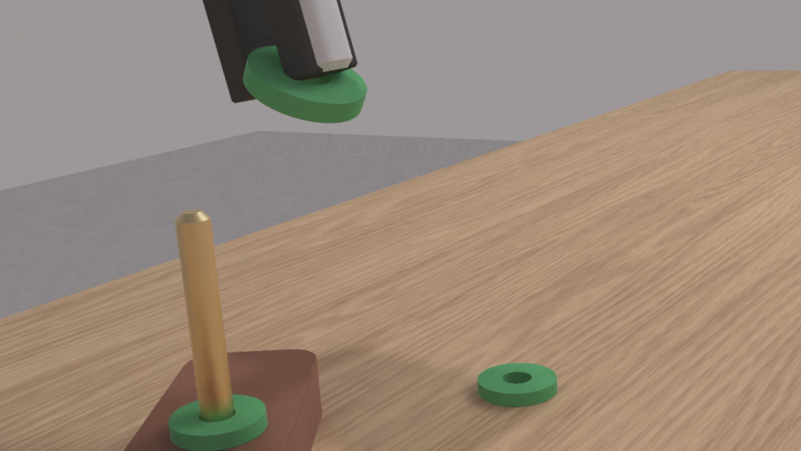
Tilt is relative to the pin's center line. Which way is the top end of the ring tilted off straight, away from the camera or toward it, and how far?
Toward the camera, 21 degrees

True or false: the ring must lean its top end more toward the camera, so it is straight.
False

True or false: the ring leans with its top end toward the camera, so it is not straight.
True

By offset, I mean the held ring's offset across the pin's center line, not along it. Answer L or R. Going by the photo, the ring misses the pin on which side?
R

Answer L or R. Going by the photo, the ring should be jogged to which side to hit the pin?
L

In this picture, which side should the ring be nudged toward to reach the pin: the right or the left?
It should be nudged toward the left.

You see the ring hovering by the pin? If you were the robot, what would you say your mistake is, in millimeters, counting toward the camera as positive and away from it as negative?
+37.0 mm

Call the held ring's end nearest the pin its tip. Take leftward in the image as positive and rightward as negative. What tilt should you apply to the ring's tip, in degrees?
-18°

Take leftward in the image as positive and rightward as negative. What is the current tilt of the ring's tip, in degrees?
18°

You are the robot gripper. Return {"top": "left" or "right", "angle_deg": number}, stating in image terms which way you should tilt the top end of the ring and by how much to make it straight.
{"top": "left", "angle_deg": 18}
